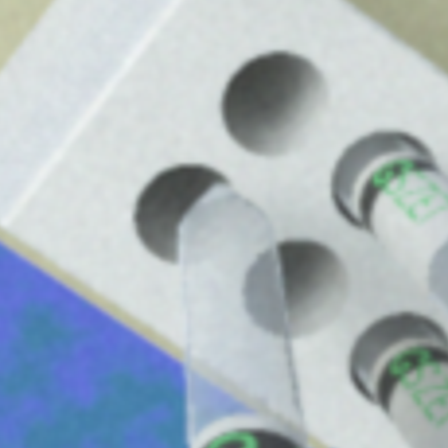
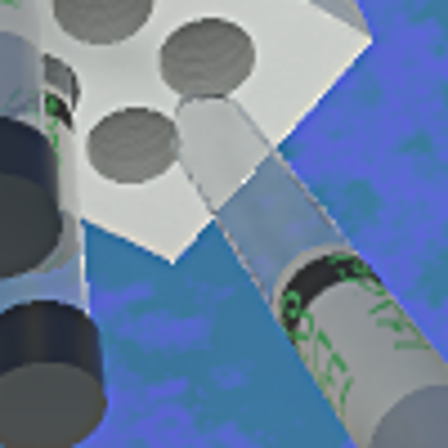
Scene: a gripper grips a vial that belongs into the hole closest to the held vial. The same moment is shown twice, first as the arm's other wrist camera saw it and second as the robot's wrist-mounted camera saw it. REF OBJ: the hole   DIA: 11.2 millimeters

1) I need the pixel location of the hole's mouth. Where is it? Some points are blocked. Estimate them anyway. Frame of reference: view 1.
(187, 214)

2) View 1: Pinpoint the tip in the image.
(221, 193)

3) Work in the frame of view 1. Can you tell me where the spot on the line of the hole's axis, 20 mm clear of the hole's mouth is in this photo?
(236, 294)

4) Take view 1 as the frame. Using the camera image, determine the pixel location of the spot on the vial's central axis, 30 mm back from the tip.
(242, 383)

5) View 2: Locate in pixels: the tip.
(187, 101)

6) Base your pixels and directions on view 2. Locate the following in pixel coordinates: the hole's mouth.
(206, 59)

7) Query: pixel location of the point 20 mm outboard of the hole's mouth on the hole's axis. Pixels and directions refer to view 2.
(234, 174)

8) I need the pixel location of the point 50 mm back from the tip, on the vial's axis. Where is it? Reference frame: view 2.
(373, 364)

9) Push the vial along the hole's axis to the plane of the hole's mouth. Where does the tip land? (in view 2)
(183, 85)

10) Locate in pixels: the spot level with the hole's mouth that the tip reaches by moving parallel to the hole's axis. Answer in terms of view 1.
(214, 183)

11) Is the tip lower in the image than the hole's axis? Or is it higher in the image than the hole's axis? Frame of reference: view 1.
higher

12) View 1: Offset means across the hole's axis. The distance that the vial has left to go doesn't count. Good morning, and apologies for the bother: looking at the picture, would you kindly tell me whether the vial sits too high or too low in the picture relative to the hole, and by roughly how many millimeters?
Too high, by 3.4 mm

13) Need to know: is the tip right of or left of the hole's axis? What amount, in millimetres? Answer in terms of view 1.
right, 2.5 mm

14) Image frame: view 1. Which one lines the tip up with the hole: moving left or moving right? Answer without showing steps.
left

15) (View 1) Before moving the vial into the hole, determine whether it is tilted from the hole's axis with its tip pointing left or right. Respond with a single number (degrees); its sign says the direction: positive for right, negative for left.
+10

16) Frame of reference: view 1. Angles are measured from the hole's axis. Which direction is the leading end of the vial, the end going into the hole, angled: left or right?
right

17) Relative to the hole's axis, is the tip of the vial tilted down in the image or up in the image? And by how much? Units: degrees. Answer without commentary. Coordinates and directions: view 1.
up, 11 degrees

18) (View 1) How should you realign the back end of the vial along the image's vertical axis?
Tilt it up

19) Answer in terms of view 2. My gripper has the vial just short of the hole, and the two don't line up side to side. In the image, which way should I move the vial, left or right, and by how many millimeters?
Right, 3.2 mm

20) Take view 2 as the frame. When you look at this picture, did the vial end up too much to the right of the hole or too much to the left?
left

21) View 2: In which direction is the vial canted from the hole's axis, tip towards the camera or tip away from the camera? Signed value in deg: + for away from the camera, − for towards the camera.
+9

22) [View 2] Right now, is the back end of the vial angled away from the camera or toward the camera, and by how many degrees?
Toward the camera, 9 degrees
